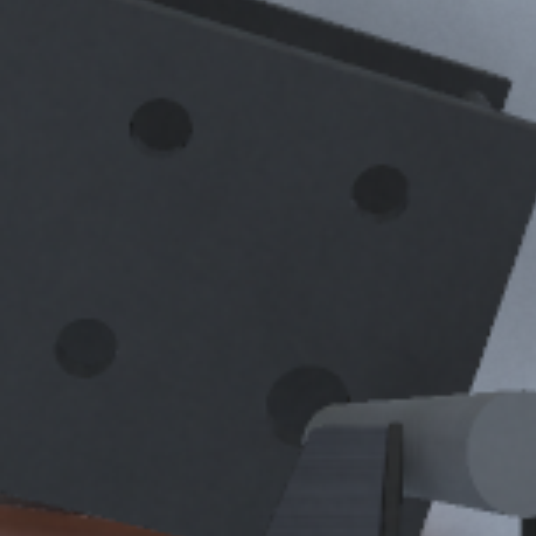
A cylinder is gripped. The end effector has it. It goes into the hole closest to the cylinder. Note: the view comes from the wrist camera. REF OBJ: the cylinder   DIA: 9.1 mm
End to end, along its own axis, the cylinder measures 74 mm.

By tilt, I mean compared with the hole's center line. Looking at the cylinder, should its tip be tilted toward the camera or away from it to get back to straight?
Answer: toward
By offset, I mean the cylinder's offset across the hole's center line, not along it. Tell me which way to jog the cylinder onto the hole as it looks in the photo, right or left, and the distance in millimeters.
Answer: Left, 3.6 millimeters
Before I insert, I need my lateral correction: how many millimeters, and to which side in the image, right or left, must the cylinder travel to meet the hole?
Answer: 3.6 mm, left
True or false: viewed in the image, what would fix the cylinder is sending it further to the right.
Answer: False
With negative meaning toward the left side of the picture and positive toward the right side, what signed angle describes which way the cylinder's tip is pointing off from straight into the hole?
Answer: -10°
